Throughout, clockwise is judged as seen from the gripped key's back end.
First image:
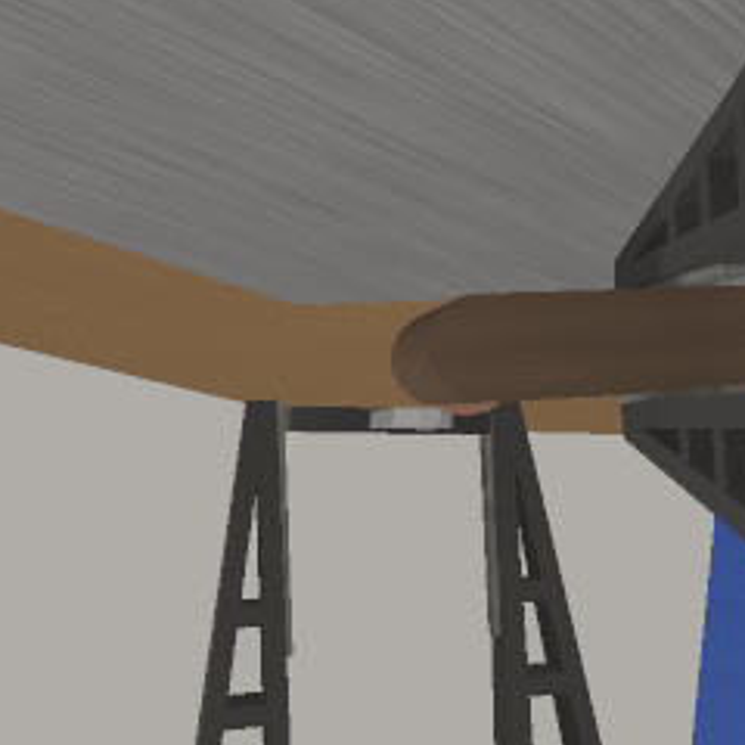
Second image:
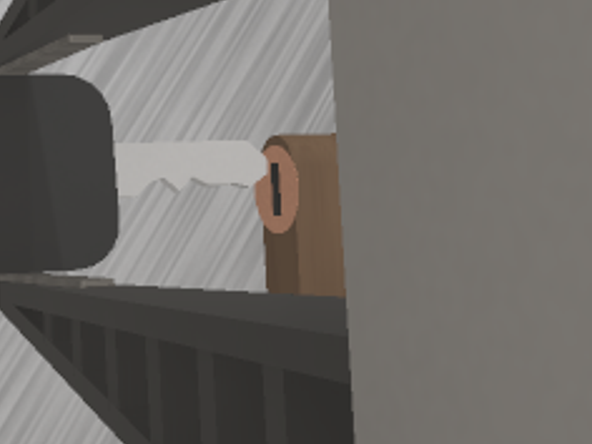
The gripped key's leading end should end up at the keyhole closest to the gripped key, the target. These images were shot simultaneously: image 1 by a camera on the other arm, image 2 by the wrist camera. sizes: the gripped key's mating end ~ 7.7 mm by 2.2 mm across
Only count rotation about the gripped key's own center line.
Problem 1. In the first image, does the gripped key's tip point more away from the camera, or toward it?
Toward
